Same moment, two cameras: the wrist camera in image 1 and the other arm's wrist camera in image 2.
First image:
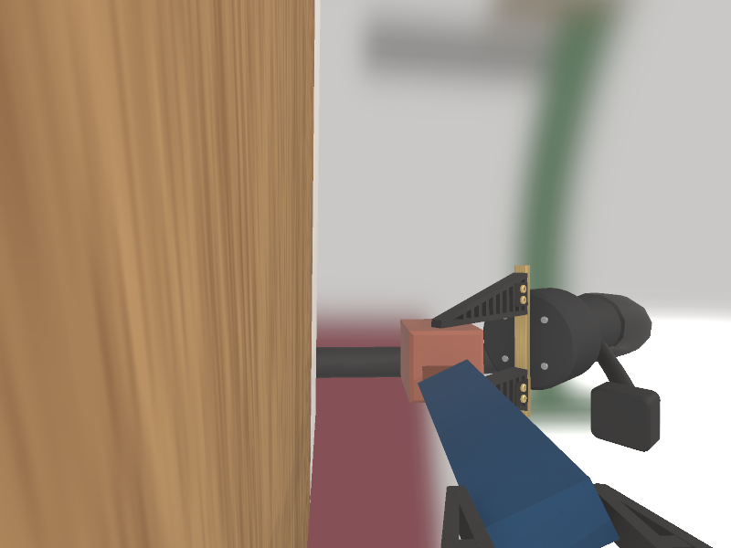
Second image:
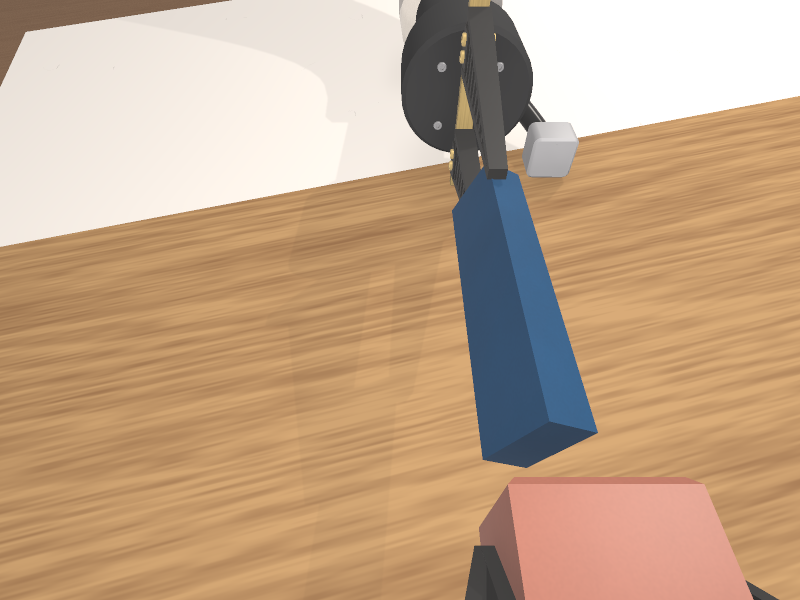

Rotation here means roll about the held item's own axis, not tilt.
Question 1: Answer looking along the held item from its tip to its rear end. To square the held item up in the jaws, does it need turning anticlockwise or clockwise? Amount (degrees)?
26° anticlockwise
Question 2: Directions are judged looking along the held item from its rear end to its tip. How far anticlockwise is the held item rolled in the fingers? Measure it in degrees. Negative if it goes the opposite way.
26
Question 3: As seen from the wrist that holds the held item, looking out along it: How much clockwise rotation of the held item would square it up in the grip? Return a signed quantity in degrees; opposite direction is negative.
26
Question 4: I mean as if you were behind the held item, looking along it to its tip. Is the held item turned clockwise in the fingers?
no
